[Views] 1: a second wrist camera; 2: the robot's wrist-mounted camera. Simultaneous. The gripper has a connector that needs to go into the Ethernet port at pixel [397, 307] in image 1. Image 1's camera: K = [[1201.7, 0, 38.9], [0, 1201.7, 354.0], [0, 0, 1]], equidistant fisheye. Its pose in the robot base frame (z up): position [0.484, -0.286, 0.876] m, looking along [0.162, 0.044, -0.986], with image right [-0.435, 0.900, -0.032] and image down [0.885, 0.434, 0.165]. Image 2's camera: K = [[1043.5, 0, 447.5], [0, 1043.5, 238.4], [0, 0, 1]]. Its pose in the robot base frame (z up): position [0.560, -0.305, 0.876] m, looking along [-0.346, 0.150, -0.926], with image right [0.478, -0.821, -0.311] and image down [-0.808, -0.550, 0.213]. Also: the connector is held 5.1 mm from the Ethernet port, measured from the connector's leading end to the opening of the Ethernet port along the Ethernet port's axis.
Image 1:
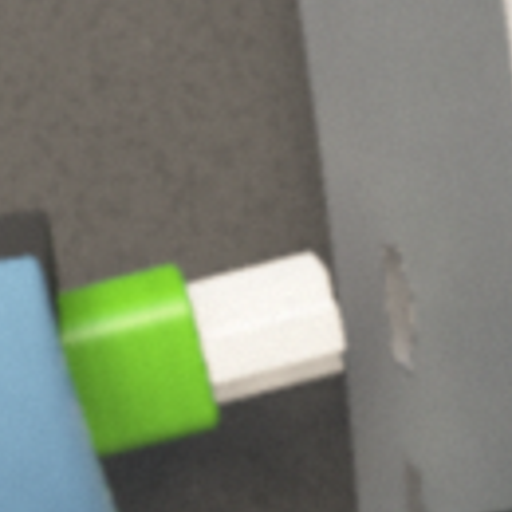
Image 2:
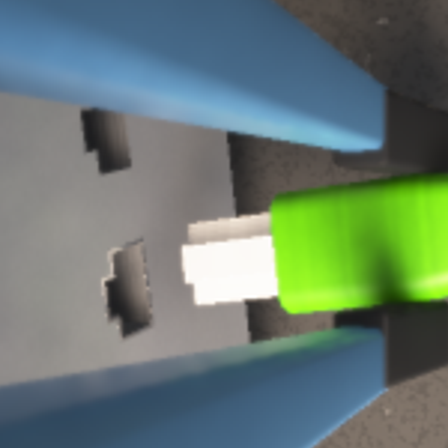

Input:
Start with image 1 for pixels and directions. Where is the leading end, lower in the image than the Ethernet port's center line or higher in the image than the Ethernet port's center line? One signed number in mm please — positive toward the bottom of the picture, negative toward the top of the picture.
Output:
-0.7
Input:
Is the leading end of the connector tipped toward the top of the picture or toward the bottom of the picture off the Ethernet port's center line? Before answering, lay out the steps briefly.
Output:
Leading end at (328, 310)
20 mm back along its center line: (154, 355)
If it were straight, that would be at (150, 335)
The difference has a component of 20.6 px toward the bottom of the picture
At about 9.13 px/mm, that's 20.6 / 9.13 = 2.3 mm
Its back end leans asin(2.3 / 20) = 7° that way, so its leading end points toward the top of the picture
Final answer: up
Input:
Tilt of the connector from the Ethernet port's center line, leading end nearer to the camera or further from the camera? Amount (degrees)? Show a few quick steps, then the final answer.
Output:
If it were straight, the connector would be seen about 79° from end-on
It's seen about 80° from end-on
Its back end leans 80 - 79 = 1° further from the camera, so its leading end points nearer to the camera
Final answer: nearer, 1 degree
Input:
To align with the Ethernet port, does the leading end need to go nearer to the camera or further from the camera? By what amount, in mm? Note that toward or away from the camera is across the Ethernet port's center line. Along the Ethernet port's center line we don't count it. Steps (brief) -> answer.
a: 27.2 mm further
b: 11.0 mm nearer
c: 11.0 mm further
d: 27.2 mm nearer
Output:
Image 1: leading end at (328, 310), Ethernet port at (397, 307)
Image 2: leading end at (204, 263), Ethernet port at (131, 289)
Let g be the gap along the axis, d the offset away from image 1's camera, and s the offset downward in image 1
s ≈ -0.7 mm
In image 1 it looks 7.6 mm out along the axis: 0.97 g + 0.24 d = 7.6
In image 2 it looks -4.0 mm across the axis (down is positive): -0.42 d - 0.91 s = -4.0
Solving: g = 5.1 mm, d = 11.0 mm
Final answer: b
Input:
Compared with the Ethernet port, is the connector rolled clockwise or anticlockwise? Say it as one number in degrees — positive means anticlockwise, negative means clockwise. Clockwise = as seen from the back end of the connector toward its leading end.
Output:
-12
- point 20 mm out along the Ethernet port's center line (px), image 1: (205, 334)
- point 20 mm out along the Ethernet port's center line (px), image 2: (259, 291)
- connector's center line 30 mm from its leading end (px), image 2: (390, 241)
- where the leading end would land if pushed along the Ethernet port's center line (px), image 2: (174, 263)
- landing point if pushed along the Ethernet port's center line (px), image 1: (372, 304)
